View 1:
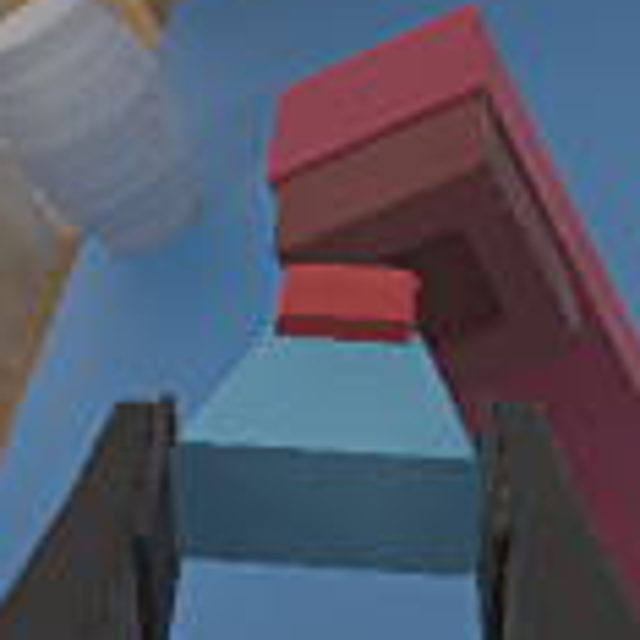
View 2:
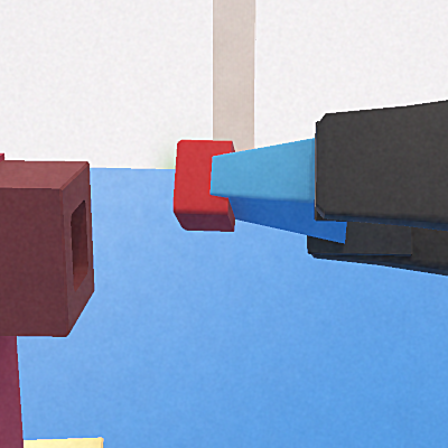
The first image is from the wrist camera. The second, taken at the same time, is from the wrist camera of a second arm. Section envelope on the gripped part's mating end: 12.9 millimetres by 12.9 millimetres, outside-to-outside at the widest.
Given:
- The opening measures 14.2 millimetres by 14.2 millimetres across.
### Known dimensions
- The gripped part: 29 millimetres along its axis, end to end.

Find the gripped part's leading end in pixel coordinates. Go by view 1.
(349, 320)

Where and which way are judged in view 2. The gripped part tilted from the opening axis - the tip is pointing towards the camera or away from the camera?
away

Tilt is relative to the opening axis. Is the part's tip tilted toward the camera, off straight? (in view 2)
No.

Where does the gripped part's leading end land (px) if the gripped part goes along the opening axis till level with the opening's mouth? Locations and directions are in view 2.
(73, 184)

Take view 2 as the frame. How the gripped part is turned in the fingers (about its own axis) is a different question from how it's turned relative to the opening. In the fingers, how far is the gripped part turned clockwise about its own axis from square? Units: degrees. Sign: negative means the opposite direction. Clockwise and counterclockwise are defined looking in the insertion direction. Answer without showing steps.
2.0

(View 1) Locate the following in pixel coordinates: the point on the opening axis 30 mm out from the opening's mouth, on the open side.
(437, 465)

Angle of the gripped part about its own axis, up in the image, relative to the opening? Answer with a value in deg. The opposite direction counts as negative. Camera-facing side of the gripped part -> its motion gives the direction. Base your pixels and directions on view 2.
28.2

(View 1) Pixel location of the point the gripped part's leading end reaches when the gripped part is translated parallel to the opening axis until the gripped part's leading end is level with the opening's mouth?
(351, 229)

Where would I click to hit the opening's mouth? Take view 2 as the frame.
(79, 245)

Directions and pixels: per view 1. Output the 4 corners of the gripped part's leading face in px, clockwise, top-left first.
(287, 262), (414, 270), (409, 375), (286, 367)

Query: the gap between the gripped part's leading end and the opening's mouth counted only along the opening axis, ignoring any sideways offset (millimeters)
18.5 mm

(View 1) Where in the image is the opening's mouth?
(429, 300)

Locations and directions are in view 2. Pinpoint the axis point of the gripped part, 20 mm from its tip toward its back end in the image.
(296, 189)

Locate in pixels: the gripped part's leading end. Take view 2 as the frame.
(180, 185)

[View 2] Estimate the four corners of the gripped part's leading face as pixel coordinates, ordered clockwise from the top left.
(177, 139), (187, 163), (182, 229), (172, 210)

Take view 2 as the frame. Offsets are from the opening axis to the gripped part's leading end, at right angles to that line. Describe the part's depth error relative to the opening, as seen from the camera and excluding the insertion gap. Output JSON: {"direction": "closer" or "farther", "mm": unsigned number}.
{"direction": "closer", "mm": 6.2}

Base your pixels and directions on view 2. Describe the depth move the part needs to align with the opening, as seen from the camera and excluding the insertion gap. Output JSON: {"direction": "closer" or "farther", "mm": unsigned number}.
{"direction": "farther", "mm": 6.2}

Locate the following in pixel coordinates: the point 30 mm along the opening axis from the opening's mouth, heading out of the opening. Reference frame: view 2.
(247, 247)

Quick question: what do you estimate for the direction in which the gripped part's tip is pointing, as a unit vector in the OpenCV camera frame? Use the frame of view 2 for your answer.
[-1.00, -0.04, 0.07]

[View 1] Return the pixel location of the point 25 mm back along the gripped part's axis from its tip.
(328, 482)

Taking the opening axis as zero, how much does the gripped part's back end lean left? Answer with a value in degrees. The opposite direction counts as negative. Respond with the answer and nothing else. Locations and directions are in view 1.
3.4
